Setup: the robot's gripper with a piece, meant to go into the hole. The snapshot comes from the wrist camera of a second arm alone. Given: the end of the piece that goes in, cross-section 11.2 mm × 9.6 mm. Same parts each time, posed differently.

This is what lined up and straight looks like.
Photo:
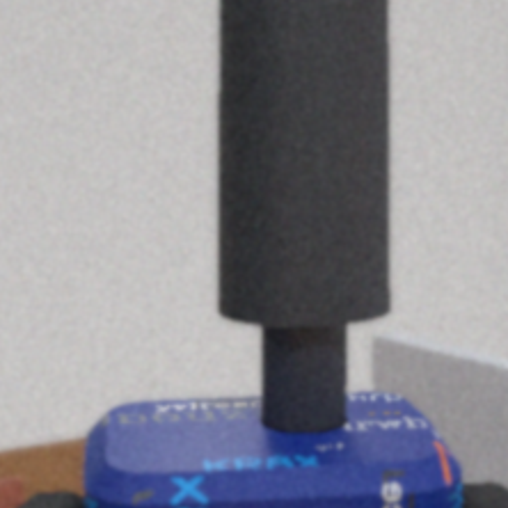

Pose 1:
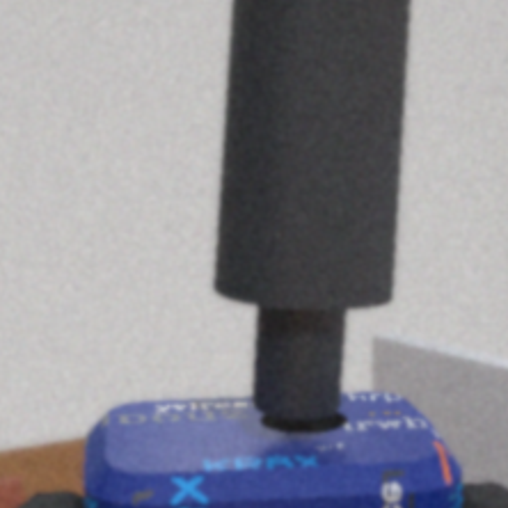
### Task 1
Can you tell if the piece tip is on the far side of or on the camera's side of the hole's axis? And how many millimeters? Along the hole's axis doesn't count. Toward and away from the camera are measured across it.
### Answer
Camera's side, 6 mm
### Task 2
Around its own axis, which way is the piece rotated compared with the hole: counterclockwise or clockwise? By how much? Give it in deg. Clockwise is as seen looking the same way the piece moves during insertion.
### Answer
Counterclockwise, 1.3°
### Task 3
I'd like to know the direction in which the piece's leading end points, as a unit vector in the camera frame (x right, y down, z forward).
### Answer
[-0.05, 0.94, 0.32]
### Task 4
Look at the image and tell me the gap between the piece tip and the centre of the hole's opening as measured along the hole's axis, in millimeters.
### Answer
3 mm

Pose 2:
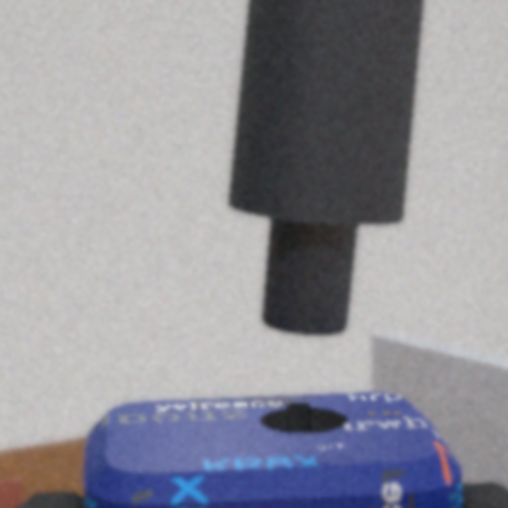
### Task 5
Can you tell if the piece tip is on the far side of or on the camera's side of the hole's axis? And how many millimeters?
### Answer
0 mm
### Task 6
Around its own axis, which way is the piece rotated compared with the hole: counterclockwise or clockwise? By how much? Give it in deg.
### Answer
Counterclockwise, 1.6°
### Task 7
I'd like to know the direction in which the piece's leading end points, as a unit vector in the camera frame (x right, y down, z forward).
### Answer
[-0.08, 0.94, 0.32]
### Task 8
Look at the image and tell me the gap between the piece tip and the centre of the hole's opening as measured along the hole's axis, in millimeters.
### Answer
11 mm

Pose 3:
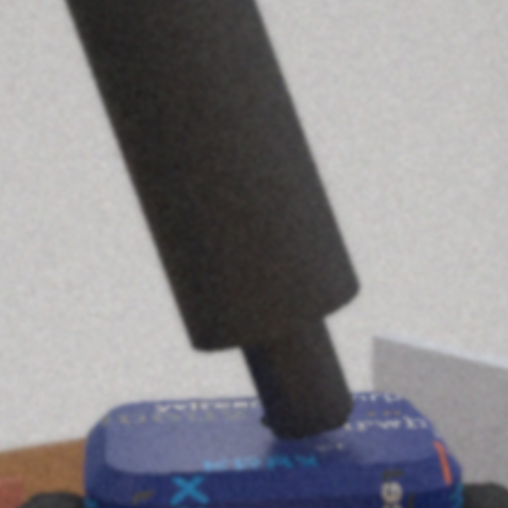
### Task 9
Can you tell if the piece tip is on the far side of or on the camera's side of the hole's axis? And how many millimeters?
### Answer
Camera's side, 6 mm
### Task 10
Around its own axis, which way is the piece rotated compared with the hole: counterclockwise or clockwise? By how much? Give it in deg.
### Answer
Clockwise, 10.0°
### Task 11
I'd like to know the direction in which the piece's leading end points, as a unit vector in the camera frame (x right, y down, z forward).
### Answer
[0.34, 0.87, 0.36]
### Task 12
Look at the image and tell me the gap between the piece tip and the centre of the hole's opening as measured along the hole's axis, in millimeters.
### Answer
2 mm

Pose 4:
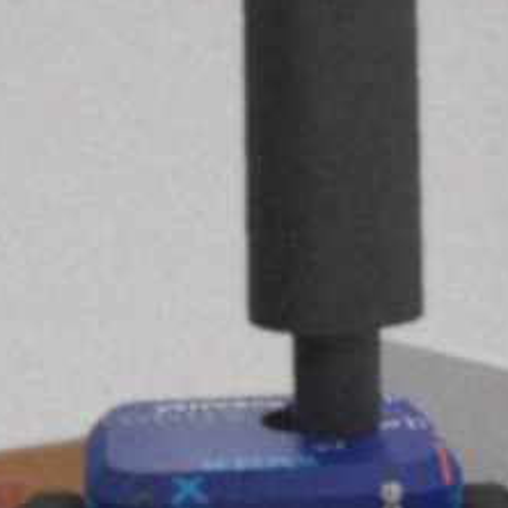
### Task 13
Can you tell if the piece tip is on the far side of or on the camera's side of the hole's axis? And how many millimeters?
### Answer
Camera's side, 3 mm
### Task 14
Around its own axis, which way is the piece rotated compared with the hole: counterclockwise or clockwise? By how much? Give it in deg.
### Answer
Counterclockwise, 11.0°
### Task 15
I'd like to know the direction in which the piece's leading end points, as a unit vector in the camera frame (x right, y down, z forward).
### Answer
[0.04, 0.94, 0.33]
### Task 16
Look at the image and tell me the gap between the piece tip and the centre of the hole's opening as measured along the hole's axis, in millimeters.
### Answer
0 mm

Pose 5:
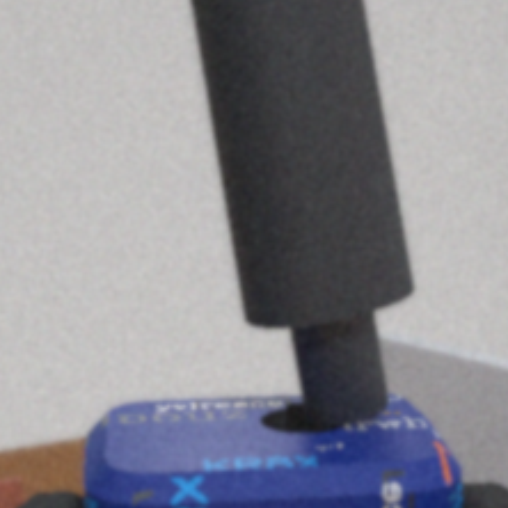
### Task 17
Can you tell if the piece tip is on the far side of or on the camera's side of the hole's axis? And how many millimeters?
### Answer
Far side, 1 mm
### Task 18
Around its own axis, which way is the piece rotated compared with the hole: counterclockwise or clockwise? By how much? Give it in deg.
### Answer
Counterclockwise, 4.0°
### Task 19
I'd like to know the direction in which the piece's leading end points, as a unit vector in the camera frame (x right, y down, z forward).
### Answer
[0.19, 0.92, 0.34]
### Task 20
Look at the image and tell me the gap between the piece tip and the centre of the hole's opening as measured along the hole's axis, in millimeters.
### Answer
1 mm

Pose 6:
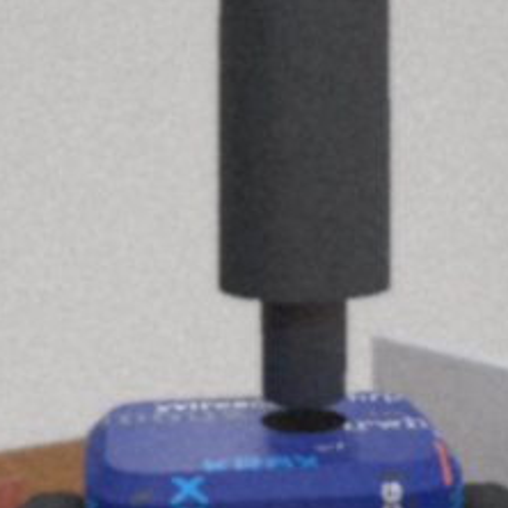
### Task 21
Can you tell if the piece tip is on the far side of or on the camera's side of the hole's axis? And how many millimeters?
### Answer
0 mm
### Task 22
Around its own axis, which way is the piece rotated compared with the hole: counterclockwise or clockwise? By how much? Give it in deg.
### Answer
0.0°
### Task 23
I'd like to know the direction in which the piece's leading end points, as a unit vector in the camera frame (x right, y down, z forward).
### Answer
[0.01, 0.94, 0.33]
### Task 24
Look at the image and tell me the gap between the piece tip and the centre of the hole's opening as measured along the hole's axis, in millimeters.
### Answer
3 mm

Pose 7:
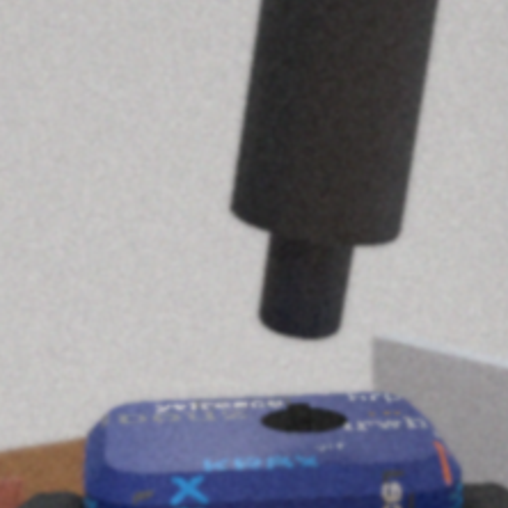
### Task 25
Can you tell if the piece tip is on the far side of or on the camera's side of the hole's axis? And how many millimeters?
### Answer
Far side, 4 mm
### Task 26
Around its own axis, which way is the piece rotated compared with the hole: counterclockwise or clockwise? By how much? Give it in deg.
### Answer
Clockwise, 14.9°
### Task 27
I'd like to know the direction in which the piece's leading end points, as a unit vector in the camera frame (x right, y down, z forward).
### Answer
[-0.12, 0.87, 0.48]
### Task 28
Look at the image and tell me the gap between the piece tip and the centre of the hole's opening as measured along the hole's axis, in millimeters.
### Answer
10 mm
